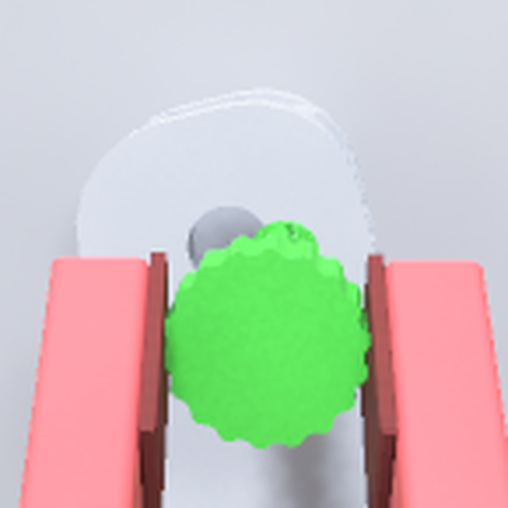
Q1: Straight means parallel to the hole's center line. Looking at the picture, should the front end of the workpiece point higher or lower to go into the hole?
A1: lower
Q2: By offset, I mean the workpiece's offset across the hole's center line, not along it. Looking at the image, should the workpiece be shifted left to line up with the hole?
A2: Yes
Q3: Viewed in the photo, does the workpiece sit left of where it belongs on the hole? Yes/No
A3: No
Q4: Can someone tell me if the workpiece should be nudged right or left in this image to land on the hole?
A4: It should be nudged left.
